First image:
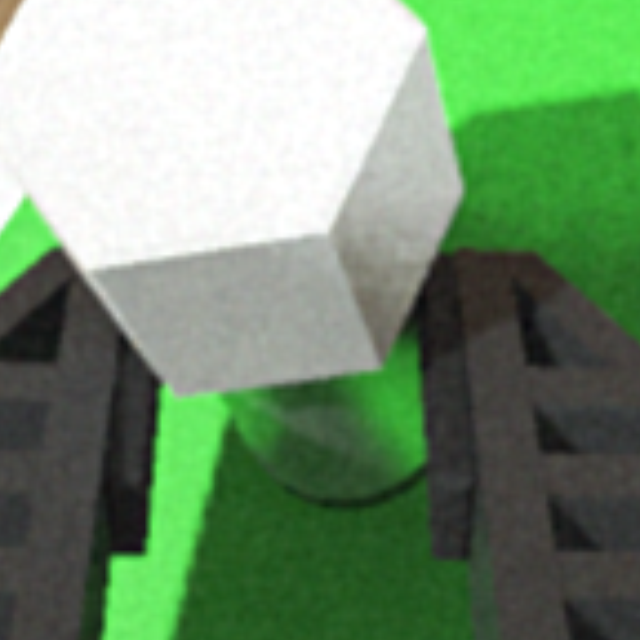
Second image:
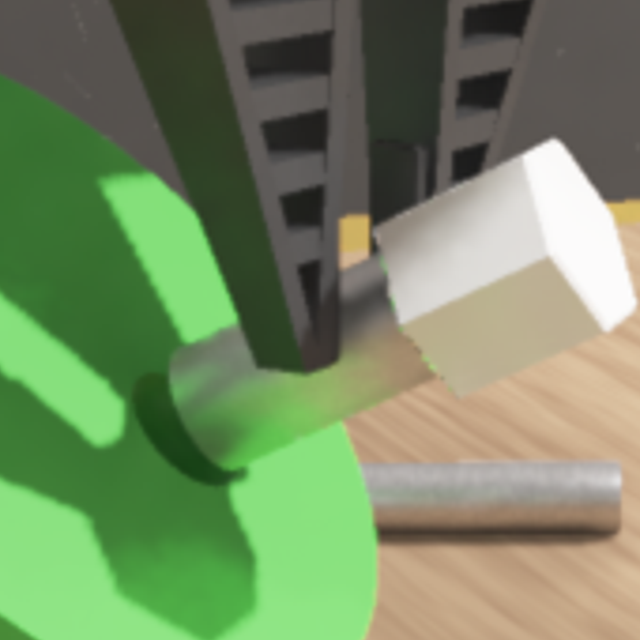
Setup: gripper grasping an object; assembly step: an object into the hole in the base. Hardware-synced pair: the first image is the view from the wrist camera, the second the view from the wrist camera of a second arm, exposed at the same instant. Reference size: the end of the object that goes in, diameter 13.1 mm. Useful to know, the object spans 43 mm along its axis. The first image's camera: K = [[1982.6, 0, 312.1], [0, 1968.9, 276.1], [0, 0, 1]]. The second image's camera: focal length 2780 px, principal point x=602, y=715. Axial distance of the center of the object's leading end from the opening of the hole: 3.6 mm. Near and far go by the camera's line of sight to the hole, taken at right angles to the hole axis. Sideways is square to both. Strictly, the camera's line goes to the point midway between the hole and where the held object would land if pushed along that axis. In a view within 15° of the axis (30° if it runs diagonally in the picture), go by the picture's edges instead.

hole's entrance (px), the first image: x=348, y=404
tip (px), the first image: x=343, y=399
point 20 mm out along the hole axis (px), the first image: x=329, y=363
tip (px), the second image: x=209, y=408
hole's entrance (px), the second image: x=185, y=429
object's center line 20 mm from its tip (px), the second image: x=379, y=328
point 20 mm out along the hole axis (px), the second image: x=320, y=311
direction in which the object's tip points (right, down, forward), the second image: [-0.87, 0.34, 0.37]
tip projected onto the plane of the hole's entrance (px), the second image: x=186, y=428
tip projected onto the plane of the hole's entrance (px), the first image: x=346, y=405
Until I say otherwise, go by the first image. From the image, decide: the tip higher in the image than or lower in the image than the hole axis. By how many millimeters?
lower, 0.1 mm
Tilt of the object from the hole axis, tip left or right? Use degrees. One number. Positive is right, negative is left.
+6
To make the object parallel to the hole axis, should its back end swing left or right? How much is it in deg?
right, 6 degrees
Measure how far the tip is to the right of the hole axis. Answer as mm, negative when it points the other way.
-0.1
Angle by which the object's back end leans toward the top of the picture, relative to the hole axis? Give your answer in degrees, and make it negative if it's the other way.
+13
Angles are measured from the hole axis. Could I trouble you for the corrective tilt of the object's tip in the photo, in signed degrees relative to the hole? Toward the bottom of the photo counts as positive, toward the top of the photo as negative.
-13°
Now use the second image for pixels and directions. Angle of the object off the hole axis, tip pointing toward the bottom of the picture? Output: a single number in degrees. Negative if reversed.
-14
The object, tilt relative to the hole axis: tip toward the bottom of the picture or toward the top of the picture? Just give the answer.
up
